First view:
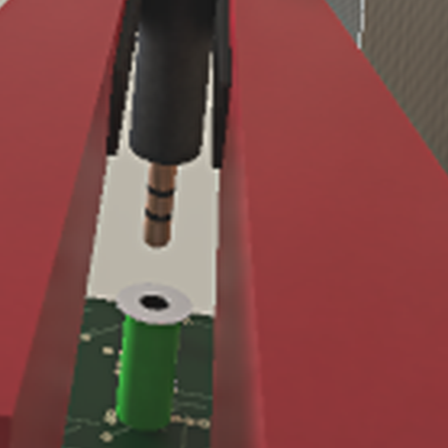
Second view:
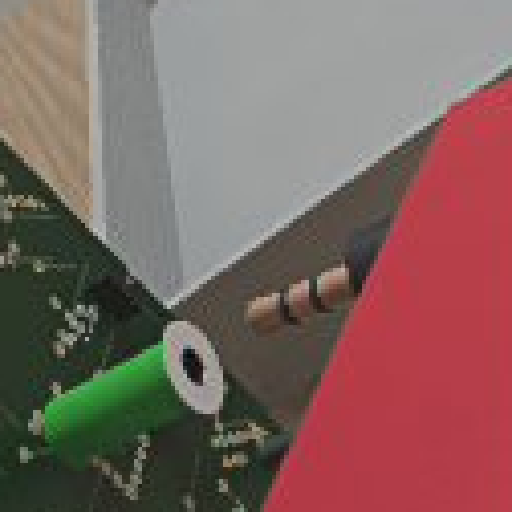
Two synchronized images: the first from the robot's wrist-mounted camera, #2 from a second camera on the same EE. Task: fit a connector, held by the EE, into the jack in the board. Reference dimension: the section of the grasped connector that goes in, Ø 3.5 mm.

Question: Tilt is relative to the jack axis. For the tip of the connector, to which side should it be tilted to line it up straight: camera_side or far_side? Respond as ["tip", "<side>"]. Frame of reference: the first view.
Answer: ["tip", "camera_side"]

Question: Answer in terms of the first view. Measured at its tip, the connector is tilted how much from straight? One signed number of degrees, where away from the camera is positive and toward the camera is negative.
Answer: +9°

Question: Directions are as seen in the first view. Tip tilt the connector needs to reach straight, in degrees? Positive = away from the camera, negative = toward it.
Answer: -9°

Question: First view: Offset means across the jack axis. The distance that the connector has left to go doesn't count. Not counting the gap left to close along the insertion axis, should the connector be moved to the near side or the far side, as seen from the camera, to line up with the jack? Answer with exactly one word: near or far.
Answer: near
